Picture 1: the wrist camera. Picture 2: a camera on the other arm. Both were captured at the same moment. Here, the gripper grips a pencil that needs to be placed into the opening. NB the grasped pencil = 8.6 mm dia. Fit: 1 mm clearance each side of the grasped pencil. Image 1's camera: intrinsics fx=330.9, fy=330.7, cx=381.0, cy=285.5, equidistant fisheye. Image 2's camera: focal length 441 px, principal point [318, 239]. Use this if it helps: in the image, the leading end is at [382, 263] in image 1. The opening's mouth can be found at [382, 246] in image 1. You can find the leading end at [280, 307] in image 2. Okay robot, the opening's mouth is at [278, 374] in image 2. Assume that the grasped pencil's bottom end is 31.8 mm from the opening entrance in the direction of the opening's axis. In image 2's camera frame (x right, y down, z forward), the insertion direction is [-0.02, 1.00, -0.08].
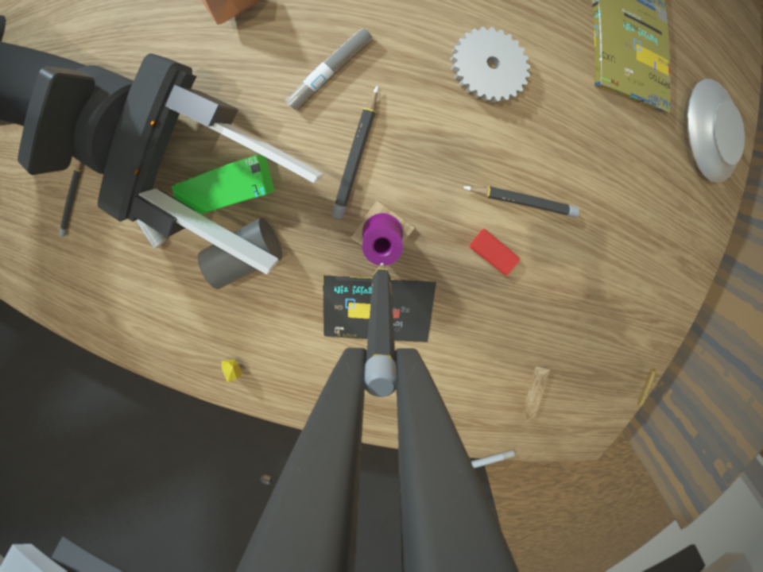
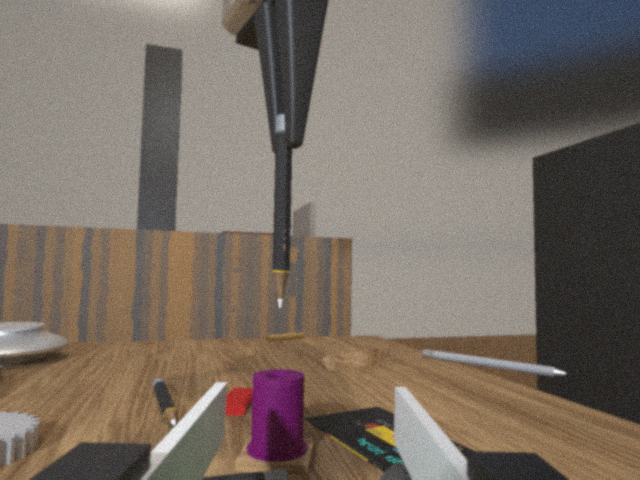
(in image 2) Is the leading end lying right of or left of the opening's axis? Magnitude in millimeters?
Left, 0.1 mm
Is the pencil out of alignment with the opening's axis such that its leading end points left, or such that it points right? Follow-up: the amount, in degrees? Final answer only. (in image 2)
0°
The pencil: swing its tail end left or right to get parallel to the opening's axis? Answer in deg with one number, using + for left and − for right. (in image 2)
0
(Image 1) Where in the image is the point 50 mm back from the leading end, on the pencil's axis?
[381, 308]
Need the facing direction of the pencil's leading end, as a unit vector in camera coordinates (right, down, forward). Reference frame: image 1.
[0.01, -0.39, 0.92]
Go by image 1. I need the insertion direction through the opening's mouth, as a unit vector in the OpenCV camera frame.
[0.01, -0.39, 0.92]
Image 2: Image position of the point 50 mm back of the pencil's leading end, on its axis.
[282, 205]
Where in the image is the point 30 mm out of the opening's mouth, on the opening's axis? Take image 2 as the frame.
[280, 311]
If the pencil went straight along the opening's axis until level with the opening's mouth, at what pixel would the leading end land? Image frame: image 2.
[278, 374]
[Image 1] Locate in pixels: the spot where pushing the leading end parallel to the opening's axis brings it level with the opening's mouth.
[382, 246]
